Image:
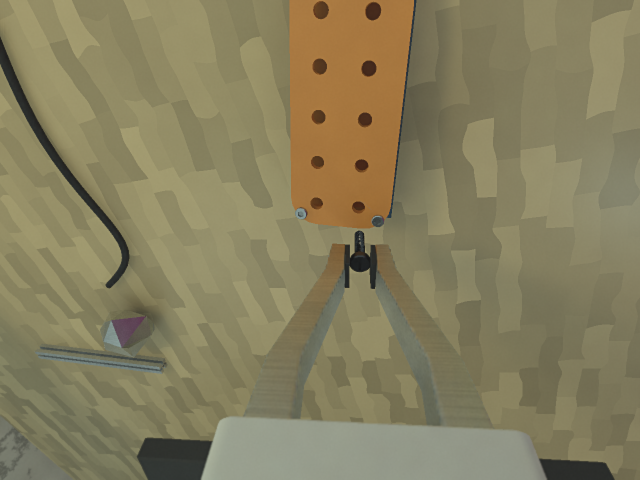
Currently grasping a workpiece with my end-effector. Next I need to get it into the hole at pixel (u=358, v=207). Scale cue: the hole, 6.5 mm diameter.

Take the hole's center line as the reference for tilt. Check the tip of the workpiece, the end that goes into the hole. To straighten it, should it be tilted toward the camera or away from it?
Away from it
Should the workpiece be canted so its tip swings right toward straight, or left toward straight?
Right
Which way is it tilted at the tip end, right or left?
left
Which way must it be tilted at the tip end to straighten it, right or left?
right
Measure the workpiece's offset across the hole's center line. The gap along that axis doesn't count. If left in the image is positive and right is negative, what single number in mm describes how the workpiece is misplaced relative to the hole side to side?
-3.7 mm
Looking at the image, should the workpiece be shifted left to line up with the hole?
Yes
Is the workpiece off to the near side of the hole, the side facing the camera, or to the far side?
far
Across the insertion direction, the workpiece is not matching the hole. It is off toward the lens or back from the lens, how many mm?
Back from the lens, 13.2 mm.
